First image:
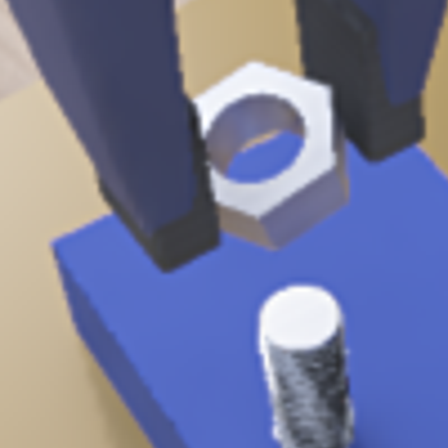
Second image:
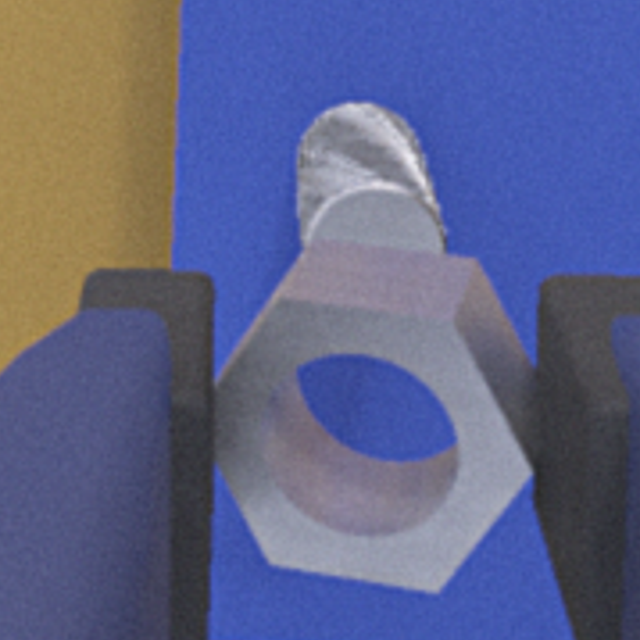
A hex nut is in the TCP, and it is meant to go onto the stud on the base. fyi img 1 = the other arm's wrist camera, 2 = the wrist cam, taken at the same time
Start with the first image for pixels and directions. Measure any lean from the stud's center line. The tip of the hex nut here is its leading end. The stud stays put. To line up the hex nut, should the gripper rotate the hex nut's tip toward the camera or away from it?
Rotate the tip 12.4° toward the camera.

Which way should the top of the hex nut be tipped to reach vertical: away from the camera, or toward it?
away

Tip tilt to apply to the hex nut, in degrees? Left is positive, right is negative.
+9.8°

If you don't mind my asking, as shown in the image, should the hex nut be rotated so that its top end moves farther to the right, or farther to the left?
Its top end should move 9.8° farther to the right.
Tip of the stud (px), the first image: (300, 317)
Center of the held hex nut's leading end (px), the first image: (274, 176)
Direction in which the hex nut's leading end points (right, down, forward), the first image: [0.14, 0.46, 0.88]
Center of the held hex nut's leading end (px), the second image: (389, 375)
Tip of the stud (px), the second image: (375, 252)
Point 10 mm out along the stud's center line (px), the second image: (384, 299)
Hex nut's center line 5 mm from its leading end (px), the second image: (371, 416)
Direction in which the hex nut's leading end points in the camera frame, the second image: [0.28, -0.27, 0.92]
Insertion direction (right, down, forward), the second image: [0.03, -0.16, 0.99]
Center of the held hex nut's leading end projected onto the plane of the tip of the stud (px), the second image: (366, 248)
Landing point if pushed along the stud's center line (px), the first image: (294, 317)

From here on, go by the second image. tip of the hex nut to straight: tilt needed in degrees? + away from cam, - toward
+4.0°
